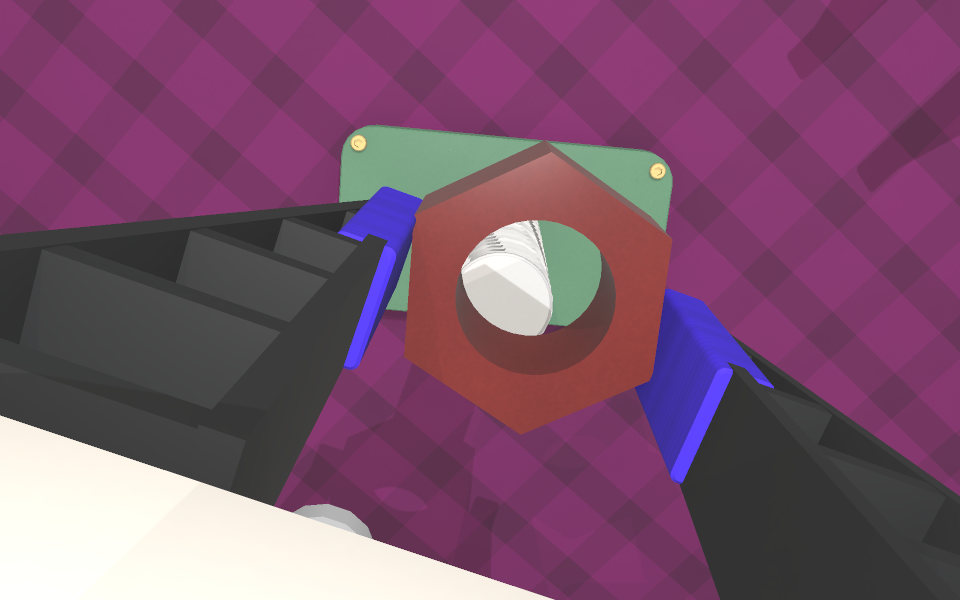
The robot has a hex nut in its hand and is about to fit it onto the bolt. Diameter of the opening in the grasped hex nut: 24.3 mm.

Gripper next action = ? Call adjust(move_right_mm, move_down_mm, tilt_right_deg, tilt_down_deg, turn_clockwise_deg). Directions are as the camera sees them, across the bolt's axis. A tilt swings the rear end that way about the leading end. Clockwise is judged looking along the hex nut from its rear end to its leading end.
adjust(-5.4, 17.4, 0, 0, 0)
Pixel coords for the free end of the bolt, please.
(500, 303)
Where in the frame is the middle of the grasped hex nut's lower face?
(531, 268)
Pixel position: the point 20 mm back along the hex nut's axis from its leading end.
(535, 298)
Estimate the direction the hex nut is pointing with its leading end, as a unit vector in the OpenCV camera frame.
[0.02, -0.25, 0.97]
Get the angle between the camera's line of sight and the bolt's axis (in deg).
15°
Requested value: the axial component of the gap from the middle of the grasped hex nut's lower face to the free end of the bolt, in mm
40 mm
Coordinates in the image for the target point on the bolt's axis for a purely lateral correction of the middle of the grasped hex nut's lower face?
(499, 363)
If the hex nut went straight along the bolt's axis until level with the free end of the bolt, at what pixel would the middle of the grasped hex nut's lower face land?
(525, 226)
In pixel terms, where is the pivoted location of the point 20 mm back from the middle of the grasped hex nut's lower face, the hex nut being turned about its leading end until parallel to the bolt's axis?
(535, 298)
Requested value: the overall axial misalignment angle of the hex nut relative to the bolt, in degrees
0°
